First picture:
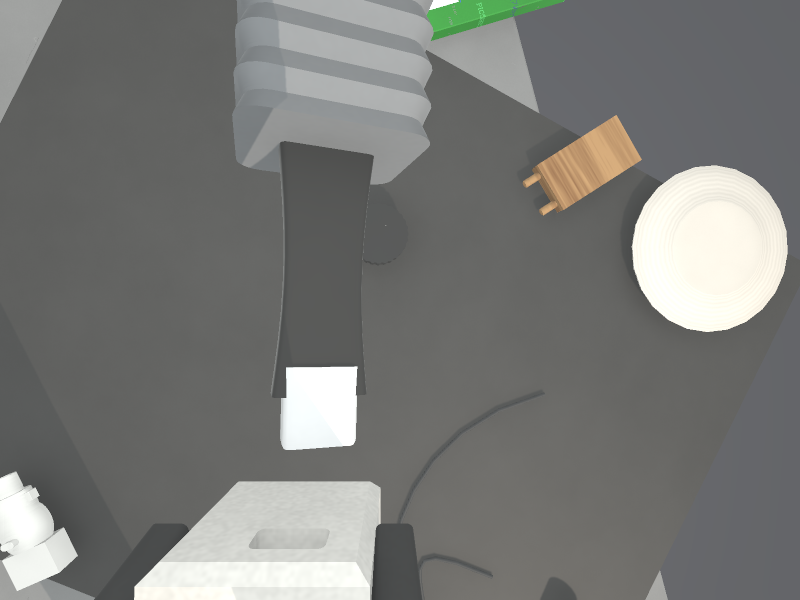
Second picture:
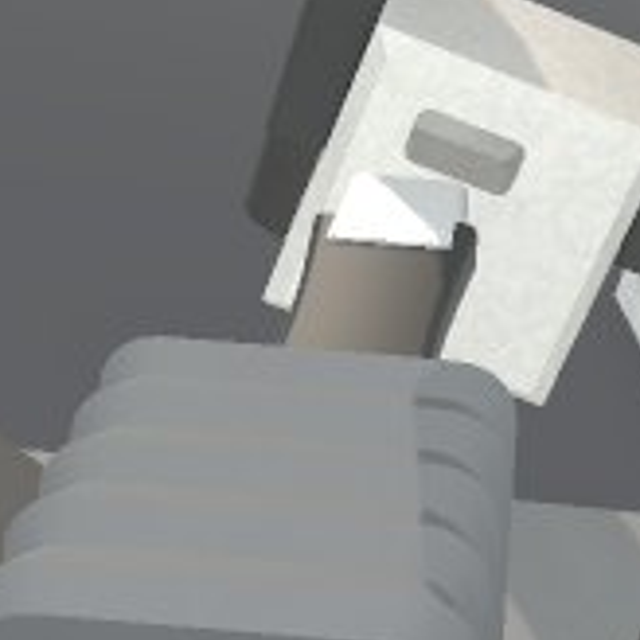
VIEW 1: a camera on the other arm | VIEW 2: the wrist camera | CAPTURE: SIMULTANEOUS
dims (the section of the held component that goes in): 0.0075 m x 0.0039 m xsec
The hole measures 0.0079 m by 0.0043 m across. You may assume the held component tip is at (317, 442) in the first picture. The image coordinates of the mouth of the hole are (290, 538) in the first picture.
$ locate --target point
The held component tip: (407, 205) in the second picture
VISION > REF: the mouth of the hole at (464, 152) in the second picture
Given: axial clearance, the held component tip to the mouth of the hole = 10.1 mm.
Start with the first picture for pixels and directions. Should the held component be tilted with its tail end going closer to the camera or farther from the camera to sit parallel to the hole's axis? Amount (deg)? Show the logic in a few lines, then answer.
If it were straight, the held component would be seen about 74° from end-on
It's seen about 73° from end-on
Its tail end leans 74 - 73 = 1° closer to the camera, so its tip points farther from the camera
Final answer: Farther, 1 deg

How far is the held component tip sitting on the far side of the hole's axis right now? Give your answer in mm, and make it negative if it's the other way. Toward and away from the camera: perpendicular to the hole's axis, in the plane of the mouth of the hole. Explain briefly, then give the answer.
The first picture: tip at (317, 442), hole at (290, 538)
The second picture: tip at (407, 205), hole at (464, 152)
Let g be the gap along the axis, d the offset away from the first picture's camera, and s the offset to the right in the first picture
s ≈ 2.7 mm
In the first picture it looks 8.7 mm out along the axis: 0.9 g + 0.44 d - 0.01 s = 8.7
In the second picture it looks 3.8 mm out along the axis: 0.45 g + 0.89 d + 0.02 s = 3.8
Solving: g = 10.1 mm, d = -0.9 mm
Final answer: -0.9

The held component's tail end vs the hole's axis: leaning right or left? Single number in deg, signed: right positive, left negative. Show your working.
Tip at (317, 442)
30 mm back along its center line: (326, 158)
If it were straight, that would be at (318, 159)
The difference has a component of 7.5 px right
At about 9.58 px/mm, that's 7.5 / 9.58 = 0.8 mm
Its tail end leans asin(0.8 / 30) = 2° that way, so its tip points left
Final answer: +2

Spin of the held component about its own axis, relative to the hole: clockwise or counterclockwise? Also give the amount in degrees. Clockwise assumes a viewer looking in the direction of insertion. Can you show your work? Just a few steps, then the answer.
Across its tip, its midline runs from (280, 445) to (352, 439)
Matched to the hole, that would run from (281, 441) to (353, 443)
So it's rolled about 19° counterclockwise
Final answer: Counterclockwise, 19 deg

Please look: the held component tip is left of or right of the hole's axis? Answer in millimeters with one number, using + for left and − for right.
-2.7

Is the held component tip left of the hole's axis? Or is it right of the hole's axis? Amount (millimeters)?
Right, 2.7 mm

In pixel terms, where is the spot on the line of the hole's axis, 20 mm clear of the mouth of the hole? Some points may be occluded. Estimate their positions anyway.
(291, 348)

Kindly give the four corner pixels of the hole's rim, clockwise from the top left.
(259, 528), (331, 528), (324, 549), (245, 549)

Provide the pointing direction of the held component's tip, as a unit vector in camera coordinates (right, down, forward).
[-0.03, 1.00, -0.01]

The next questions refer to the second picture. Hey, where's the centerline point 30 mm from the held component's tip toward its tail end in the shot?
(307, 512)

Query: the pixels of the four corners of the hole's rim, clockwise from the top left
(421, 104), (529, 147), (506, 199), (399, 157)

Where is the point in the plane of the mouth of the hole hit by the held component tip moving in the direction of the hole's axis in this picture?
(426, 132)

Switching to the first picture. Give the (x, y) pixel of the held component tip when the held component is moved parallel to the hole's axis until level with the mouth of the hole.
(317, 539)

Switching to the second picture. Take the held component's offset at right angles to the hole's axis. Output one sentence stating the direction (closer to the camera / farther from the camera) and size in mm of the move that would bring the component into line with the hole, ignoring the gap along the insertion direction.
Move it 0.8 mm farther from the camera.

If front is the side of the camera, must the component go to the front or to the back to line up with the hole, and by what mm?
To the back, 0.8 mm.

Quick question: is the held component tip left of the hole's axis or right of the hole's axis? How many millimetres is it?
Left, 2.8 mm
